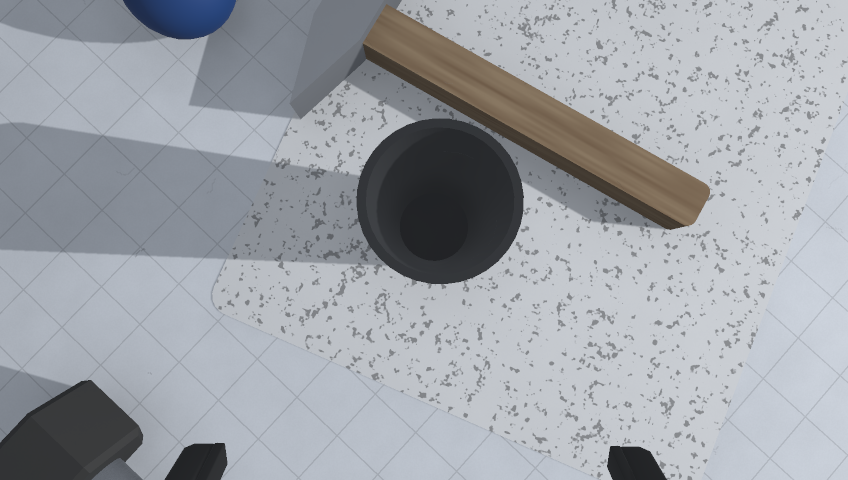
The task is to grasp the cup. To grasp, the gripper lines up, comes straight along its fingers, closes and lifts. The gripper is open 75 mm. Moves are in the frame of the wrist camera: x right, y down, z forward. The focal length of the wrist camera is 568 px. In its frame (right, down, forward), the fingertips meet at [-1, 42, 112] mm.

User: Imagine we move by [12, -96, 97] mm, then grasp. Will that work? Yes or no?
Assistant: No

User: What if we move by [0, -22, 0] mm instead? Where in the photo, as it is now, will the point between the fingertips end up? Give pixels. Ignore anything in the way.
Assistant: [417, 340]
